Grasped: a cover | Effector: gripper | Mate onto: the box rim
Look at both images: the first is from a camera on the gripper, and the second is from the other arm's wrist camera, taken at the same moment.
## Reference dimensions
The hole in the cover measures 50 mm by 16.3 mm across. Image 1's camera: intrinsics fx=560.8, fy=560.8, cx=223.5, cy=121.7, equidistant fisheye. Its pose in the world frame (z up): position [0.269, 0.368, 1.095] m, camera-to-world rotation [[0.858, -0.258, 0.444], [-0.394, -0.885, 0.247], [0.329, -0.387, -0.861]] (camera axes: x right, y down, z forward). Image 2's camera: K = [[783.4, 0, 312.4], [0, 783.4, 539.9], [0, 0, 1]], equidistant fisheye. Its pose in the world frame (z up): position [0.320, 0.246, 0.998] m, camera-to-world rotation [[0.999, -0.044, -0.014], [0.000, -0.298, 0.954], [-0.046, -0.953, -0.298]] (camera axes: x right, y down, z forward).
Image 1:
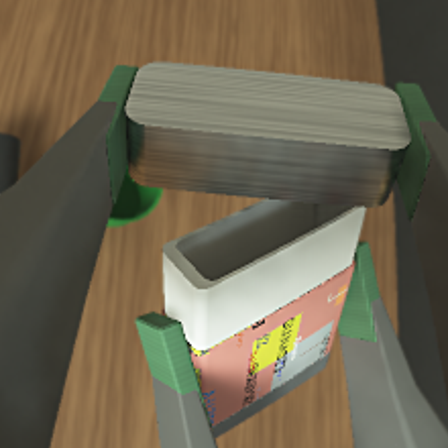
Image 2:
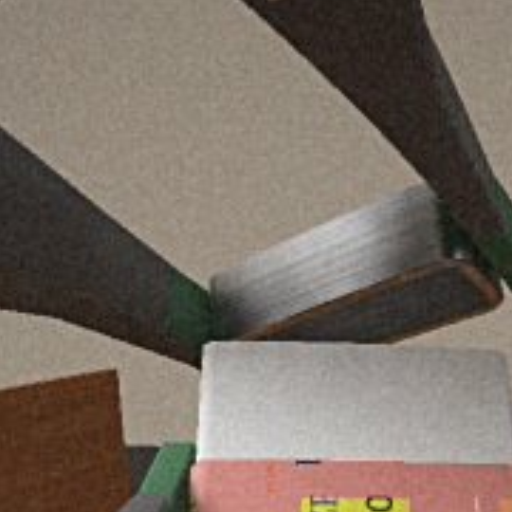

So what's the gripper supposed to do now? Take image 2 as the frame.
Tilt the cover's back end 8° farther from the camera, pivoting on its leading end. Twist it 39° counterclockwise, as seen from its back end. Shift the cover 5.9 mm closer to the camera. Then push it straight on.
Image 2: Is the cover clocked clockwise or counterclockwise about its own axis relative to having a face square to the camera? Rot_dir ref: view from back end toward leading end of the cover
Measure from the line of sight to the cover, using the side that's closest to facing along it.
clockwise
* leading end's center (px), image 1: [261, 163]
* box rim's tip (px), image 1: [272, 223]
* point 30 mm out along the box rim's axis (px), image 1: [286, 103]
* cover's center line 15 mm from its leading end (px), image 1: [270, 107]
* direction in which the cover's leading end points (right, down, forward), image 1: [-0.08, 0.77, 0.63]
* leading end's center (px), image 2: [350, 328]
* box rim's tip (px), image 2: [354, 369]
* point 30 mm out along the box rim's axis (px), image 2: [347, 235]
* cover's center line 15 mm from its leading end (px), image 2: [344, 259]
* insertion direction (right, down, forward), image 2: [0.01, 0.94, -0.35]
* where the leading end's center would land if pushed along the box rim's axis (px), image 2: [352, 388]
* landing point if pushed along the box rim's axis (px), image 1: [256, 208]
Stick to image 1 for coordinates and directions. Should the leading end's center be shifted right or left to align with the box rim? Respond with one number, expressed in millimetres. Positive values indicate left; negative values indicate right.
-3.8
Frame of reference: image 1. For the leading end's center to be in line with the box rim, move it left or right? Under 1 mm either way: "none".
right
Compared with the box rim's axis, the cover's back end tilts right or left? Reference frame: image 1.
right
